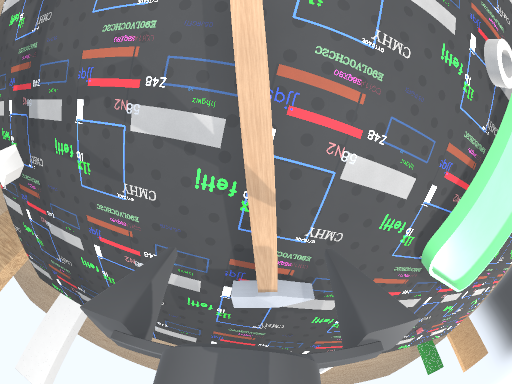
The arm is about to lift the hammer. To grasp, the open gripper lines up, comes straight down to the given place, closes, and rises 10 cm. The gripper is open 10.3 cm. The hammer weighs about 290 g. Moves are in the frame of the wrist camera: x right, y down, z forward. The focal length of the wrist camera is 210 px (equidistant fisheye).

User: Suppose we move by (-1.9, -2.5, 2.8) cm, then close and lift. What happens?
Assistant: It swings in the fingers, since they grip too far from its center of mass.

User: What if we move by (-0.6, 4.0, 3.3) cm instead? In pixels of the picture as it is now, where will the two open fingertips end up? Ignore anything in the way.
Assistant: (187, 282) and (303, 285)

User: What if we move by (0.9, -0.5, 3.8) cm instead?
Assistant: (201, 233) and (321, 233)
